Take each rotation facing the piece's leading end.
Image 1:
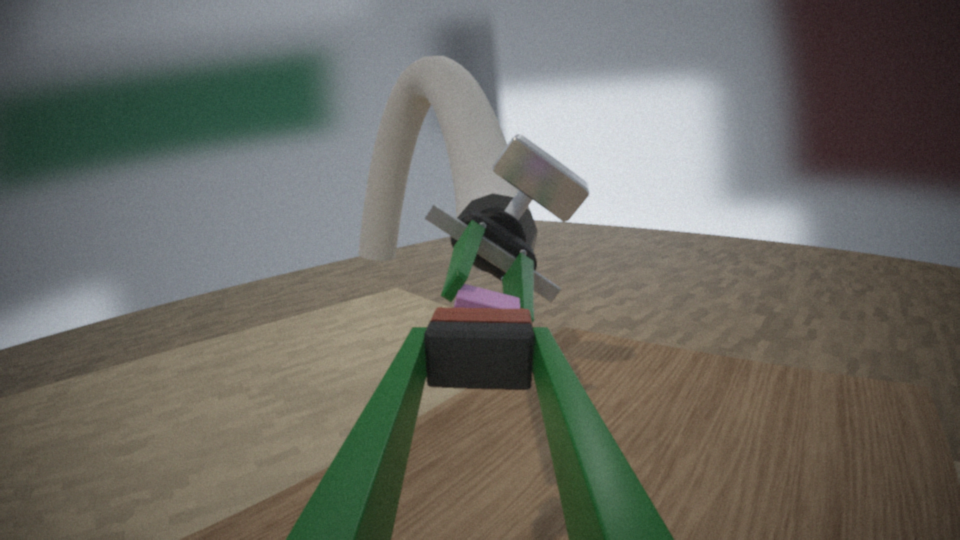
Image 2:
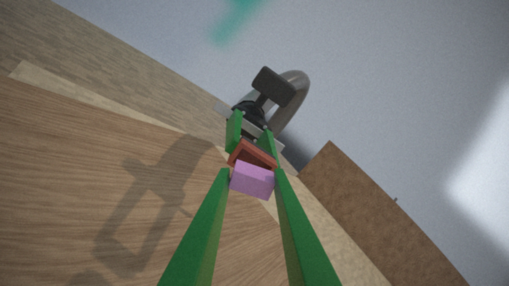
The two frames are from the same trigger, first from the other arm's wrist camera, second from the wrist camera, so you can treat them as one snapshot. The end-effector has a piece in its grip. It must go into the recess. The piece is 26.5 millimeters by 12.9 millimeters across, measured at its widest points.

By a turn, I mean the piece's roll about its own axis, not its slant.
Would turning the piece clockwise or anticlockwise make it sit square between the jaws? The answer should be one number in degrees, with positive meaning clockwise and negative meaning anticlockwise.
19
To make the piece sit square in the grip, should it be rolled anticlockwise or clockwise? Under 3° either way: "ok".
clockwise
